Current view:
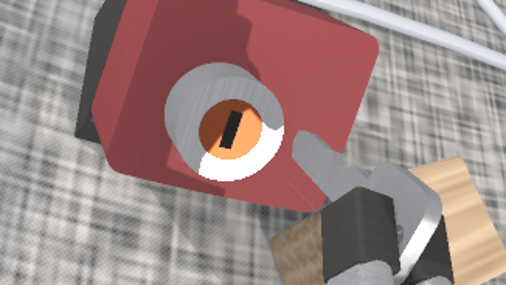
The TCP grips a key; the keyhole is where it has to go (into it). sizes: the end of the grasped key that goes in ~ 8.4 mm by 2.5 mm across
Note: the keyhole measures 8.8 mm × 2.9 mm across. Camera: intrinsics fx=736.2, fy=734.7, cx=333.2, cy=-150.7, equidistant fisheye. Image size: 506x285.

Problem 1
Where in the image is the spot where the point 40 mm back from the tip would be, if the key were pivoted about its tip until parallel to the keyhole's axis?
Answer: (389, 214)
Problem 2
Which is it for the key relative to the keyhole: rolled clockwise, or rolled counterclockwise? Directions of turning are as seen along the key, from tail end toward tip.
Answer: clockwise
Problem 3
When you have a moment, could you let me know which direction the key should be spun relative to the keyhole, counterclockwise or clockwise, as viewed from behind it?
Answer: Counterclockwise
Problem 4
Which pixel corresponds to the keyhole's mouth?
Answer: (230, 130)
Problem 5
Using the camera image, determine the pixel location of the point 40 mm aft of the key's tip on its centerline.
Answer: (385, 221)
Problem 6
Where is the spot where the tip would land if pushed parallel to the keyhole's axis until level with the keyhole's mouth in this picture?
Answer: (290, 127)
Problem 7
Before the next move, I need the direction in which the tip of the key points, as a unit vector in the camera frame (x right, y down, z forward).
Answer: [-0.40, -0.02, 0.92]
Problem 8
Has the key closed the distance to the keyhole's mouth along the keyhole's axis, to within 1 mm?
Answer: no
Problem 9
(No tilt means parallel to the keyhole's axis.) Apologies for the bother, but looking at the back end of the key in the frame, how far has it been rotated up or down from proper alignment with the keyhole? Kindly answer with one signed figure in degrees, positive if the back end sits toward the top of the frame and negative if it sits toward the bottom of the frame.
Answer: -2°
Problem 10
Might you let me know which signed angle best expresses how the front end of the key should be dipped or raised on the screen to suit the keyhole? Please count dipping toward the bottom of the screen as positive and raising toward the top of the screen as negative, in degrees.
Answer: +2°
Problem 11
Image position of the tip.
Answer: (300, 137)
